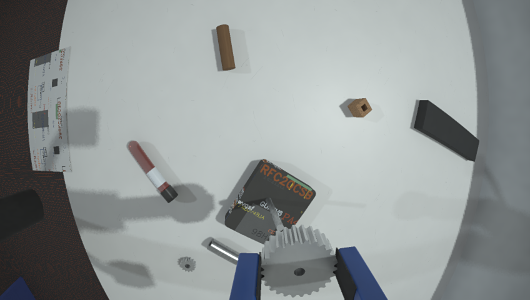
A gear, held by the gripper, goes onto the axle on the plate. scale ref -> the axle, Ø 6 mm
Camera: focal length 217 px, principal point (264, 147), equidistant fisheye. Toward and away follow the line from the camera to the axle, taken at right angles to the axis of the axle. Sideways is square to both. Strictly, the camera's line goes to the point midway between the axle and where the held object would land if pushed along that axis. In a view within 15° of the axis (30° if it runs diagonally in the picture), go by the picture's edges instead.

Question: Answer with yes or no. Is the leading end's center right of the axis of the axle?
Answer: yes

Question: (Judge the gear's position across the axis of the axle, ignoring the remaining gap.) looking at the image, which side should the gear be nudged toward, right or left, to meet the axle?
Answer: left

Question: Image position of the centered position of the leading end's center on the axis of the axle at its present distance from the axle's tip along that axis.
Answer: (294, 260)

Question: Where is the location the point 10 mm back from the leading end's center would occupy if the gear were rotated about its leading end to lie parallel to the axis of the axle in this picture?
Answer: (300, 263)

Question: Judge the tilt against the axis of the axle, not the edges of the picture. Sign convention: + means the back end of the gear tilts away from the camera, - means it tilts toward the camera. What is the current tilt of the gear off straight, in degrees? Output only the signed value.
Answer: -4.0

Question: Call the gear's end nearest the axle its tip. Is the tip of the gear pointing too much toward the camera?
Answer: No

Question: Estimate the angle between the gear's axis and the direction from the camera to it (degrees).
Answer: 36.9

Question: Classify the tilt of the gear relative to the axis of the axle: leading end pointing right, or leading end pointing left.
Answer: right

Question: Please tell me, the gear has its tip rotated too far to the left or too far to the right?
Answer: Too far to the right.

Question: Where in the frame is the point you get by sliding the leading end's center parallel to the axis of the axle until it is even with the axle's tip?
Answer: (281, 222)

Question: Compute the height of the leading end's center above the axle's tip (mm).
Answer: 44

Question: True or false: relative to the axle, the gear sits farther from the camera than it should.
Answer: False

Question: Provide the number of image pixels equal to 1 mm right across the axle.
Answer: 1.2

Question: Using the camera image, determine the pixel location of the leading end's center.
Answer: (296, 254)

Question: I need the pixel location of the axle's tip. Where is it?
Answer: (280, 227)

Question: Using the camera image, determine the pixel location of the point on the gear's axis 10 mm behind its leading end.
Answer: (298, 263)
